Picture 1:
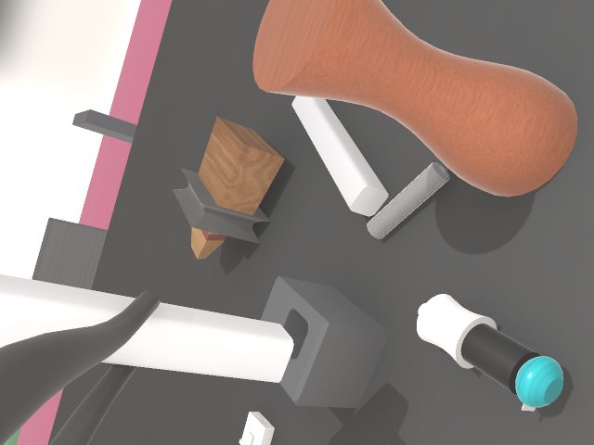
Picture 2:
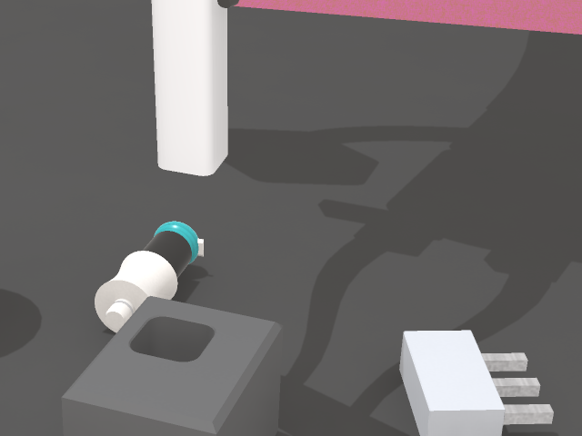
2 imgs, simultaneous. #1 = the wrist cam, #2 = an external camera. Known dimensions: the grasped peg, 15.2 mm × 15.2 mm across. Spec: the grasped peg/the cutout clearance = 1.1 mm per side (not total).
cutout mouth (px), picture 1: (292, 333)
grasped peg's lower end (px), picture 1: (278, 352)
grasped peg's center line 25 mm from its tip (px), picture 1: (205, 341)
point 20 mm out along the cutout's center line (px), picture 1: (251, 328)
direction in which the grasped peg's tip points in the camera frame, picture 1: [0.85, 0.25, 0.46]
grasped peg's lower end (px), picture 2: (193, 159)
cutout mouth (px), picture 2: (172, 337)
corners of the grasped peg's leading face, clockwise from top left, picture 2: (176, 141), (230, 150), (210, 177), (154, 167)
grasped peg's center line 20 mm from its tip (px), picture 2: (191, 88)
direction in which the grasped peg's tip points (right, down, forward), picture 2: [-0.02, 0.86, 0.51]
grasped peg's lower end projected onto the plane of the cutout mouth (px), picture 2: (192, 261)
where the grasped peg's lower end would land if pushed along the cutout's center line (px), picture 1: (349, 360)

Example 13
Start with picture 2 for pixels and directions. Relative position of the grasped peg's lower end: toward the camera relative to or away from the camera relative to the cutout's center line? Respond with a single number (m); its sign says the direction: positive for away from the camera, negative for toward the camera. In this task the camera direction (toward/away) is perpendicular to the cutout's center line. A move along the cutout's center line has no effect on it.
0.0376

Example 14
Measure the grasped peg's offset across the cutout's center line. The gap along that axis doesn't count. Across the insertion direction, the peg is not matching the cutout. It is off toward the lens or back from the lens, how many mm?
Back from the lens, 37.6 mm.

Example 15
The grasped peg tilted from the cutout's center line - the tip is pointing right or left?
right

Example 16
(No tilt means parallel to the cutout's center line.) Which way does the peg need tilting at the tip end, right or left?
Left

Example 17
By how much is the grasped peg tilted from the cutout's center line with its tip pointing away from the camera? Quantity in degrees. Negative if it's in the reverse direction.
4

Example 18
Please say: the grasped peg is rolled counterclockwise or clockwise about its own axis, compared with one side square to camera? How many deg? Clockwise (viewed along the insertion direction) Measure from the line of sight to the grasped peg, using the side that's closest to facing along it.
clockwise, 22°

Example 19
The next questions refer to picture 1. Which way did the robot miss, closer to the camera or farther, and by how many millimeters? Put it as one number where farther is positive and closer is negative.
-37.2 mm

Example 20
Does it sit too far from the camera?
No.

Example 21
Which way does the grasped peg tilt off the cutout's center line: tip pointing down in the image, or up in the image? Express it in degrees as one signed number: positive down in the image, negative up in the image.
2

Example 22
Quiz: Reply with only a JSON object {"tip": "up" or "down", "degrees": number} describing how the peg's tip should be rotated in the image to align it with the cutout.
{"tip": "up", "degrees": 2}
